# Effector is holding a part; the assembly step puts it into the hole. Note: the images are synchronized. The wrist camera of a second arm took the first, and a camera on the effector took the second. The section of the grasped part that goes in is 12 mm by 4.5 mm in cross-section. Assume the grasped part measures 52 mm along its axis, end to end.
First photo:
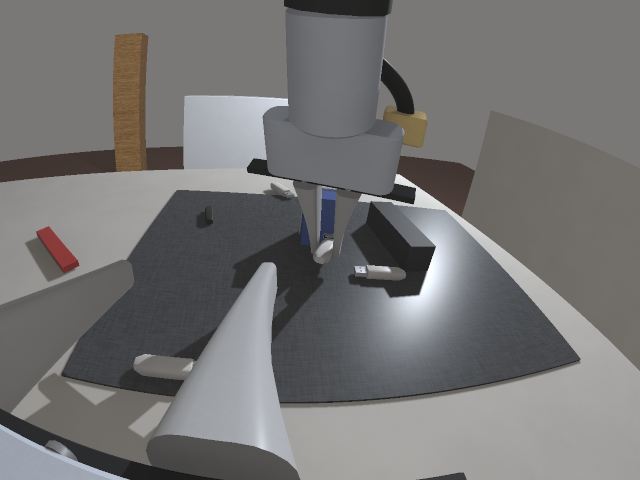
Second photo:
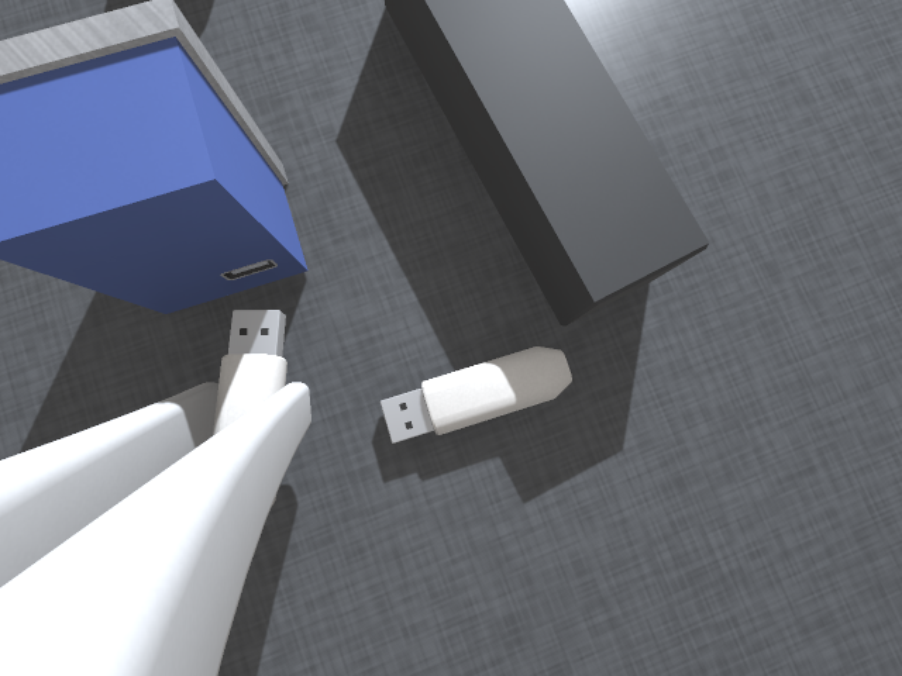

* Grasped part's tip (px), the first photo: (331, 240)
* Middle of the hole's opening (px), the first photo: (329, 236)
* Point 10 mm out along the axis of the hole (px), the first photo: (330, 241)
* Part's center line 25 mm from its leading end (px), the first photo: (325, 249)
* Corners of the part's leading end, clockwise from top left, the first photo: (325, 237), (337, 240), (336, 244), (325, 241)
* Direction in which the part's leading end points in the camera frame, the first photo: [0.23, -0.33, 0.92]
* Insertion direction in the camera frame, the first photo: [-0.07, -0.48, 0.87]
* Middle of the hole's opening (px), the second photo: (249, 270)
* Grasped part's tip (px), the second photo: (259, 312)
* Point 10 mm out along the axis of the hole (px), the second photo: (259, 305)
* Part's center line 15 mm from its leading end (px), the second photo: (254, 370)
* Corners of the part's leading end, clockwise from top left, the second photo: (232, 309), (280, 309), (286, 315), (240, 315)
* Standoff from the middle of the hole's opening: 12 mm
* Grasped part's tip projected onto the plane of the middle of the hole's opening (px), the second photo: (247, 268)
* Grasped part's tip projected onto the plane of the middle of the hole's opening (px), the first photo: (329, 235)
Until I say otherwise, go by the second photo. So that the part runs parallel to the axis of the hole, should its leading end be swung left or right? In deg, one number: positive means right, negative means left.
-19
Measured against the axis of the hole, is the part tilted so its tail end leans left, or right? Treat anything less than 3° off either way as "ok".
Left
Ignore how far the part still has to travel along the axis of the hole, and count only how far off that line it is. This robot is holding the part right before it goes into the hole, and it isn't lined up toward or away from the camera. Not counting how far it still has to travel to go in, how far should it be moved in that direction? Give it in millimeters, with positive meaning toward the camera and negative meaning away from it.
-2 mm
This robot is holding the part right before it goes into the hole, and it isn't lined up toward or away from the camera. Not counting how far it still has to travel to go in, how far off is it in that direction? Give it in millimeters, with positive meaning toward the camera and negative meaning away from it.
+2 mm
